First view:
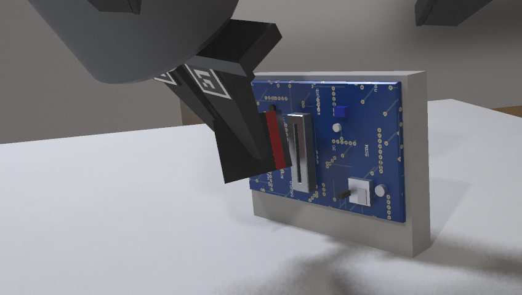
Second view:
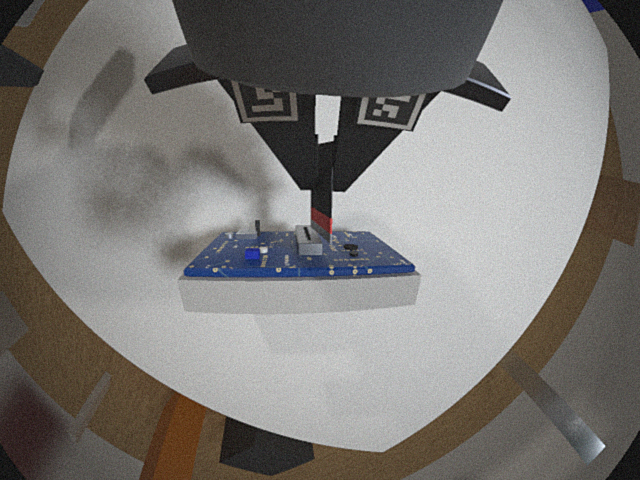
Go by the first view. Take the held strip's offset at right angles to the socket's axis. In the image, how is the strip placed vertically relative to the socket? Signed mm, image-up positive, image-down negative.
+7.9 mm

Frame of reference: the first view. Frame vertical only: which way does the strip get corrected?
Toward the bottom

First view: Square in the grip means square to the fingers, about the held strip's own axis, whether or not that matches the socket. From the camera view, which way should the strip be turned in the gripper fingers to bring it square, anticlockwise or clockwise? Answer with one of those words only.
clockwise

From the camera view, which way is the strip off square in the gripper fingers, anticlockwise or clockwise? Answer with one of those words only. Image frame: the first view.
anticlockwise

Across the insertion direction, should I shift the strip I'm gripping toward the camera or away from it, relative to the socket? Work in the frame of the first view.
I should shift it toward the camera.

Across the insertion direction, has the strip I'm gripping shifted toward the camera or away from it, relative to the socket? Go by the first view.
It has shifted away from the camera.

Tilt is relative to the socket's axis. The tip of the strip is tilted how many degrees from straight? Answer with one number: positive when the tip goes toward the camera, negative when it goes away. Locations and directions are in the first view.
-3°

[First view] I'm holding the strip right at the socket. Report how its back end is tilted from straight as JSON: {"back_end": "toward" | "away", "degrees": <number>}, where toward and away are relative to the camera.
{"back_end": "toward", "degrees": 3}

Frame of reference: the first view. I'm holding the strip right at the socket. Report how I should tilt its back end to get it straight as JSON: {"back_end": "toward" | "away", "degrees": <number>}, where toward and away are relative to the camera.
{"back_end": "away", "degrees": 3}

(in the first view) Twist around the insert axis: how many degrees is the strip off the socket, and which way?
12°, counterclockwise

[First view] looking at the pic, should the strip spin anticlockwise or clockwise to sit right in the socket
clockwise

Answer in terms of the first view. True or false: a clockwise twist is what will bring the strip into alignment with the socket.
True

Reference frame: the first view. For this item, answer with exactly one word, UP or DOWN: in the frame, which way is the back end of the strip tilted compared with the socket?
UP
